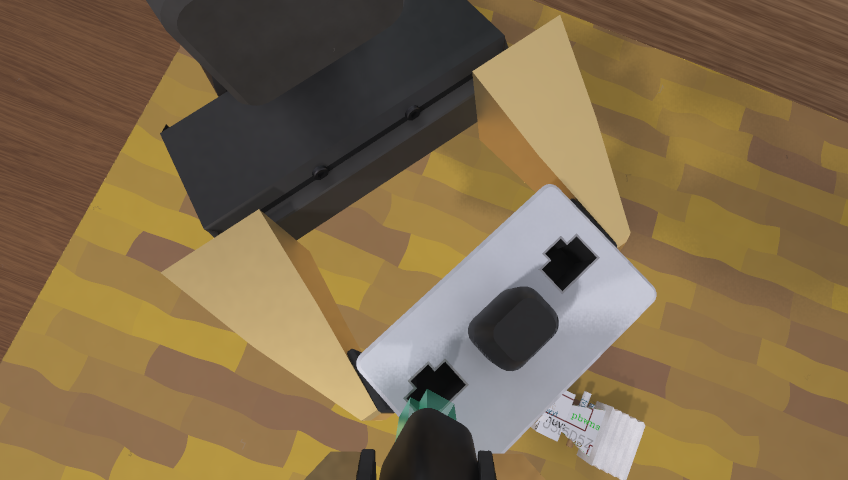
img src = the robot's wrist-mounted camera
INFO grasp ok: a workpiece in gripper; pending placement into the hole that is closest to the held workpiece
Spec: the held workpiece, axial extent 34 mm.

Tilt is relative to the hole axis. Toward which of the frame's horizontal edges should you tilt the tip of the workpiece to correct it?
Toward the bottom edge
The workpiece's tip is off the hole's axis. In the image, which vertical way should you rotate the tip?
Down
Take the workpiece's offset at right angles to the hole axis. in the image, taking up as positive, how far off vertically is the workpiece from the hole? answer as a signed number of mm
-4.4 mm
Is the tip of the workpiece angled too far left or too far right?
Too far right
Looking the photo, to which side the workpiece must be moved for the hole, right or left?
Right
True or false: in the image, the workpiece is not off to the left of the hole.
False
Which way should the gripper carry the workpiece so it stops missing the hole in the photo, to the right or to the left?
It should carry it to the right.
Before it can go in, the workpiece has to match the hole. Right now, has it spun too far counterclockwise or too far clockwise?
counterclockwise
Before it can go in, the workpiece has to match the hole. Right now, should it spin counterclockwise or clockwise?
clockwise
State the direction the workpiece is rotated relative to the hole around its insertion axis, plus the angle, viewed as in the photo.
counterclockwise, 18.3°
